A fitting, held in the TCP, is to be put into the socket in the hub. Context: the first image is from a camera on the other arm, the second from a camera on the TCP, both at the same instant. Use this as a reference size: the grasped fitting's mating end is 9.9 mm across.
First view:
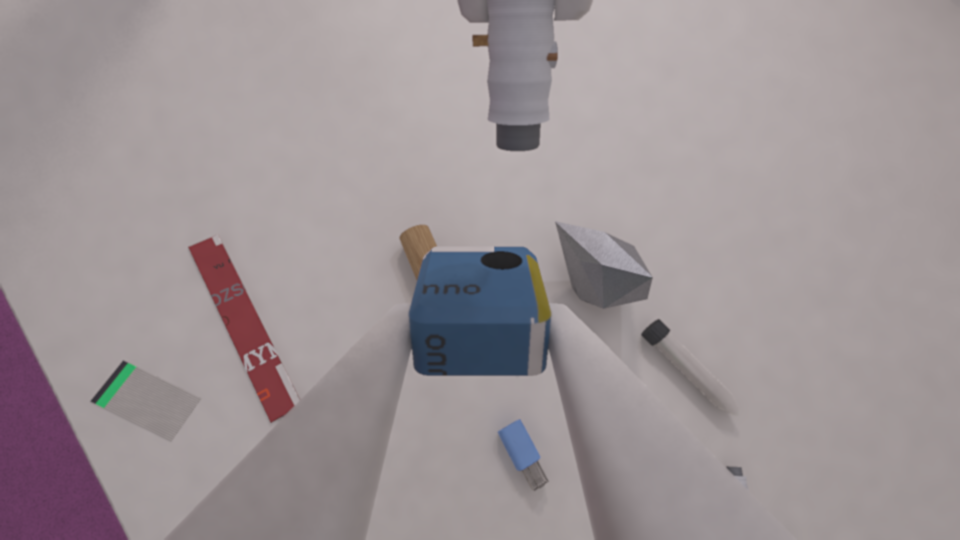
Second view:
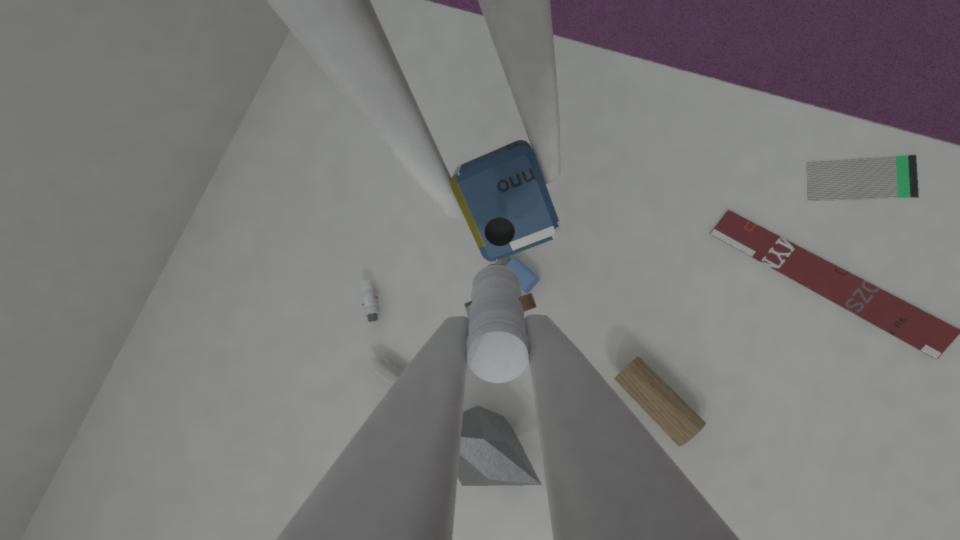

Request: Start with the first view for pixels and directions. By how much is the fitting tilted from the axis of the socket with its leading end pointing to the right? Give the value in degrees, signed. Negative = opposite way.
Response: 1
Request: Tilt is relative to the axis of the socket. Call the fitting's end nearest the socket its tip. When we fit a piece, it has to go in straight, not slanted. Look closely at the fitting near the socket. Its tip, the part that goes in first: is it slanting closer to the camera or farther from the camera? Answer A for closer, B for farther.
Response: B
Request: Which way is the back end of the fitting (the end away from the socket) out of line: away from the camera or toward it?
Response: Toward it
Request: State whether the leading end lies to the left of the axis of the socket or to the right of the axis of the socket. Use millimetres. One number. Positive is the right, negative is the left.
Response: 3
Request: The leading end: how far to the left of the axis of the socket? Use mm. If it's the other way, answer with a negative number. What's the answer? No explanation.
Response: -3
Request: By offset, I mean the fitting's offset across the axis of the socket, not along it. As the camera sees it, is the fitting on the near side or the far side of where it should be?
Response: the far side
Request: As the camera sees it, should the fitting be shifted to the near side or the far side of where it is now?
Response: the near side
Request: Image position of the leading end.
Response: [517, 146]
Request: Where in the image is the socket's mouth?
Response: [501, 260]
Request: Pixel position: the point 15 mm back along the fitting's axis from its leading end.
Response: [519, 73]
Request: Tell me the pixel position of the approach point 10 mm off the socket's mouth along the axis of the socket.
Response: [502, 221]
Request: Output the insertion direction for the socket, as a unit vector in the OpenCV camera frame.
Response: [0.00, 0.89, 0.46]
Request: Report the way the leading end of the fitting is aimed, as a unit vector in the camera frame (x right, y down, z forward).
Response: [0.02, 0.87, 0.49]
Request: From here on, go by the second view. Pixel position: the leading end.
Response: [495, 278]
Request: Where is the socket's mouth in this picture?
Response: [499, 231]
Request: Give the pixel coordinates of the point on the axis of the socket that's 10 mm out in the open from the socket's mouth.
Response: [500, 242]
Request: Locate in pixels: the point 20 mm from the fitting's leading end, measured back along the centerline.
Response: [496, 310]
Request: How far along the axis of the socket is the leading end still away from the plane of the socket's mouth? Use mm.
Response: 27 mm
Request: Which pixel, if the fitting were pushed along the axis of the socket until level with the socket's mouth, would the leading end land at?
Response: [495, 245]
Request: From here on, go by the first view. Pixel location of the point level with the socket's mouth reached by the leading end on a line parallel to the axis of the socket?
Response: [513, 253]
